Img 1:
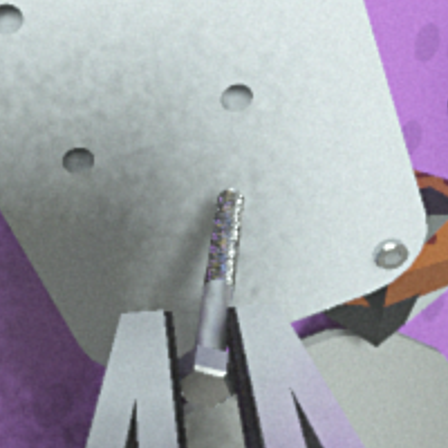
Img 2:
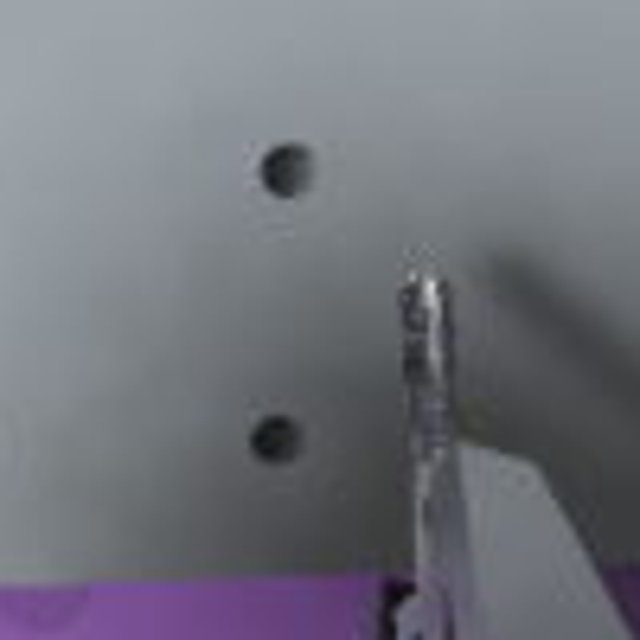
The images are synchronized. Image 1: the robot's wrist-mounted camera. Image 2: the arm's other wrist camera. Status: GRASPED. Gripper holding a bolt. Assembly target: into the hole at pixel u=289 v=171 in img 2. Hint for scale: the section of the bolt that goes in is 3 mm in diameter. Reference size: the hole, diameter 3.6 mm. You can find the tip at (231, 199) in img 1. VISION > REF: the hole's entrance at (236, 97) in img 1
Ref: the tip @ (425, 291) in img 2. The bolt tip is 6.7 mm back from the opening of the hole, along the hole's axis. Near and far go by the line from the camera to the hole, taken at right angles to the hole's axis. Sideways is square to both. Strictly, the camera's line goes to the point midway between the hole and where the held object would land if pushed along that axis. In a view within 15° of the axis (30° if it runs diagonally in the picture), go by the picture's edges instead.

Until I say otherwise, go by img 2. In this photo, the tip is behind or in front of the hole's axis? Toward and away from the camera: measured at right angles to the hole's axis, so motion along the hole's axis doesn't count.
behind

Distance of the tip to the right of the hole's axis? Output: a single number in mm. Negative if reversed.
5.5

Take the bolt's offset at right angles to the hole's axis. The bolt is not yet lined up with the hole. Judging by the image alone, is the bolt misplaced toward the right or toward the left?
Toward the right

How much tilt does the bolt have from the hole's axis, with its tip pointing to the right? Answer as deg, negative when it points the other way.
10

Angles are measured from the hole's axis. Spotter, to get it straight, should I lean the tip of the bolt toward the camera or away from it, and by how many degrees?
Away from the camera, 15°

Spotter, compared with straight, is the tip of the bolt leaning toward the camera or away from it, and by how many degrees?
Toward the camera, 15°
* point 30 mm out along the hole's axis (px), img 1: (318, 287)
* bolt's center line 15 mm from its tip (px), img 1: (217, 298)
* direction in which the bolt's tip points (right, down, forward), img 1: [0.18, -0.52, 0.84]
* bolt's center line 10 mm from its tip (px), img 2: (433, 421)
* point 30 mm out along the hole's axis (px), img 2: (361, 439)
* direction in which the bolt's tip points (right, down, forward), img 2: [0.01, -0.79, 0.61]
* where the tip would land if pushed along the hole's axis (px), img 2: (407, 237)
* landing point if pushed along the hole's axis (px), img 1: (217, 162)
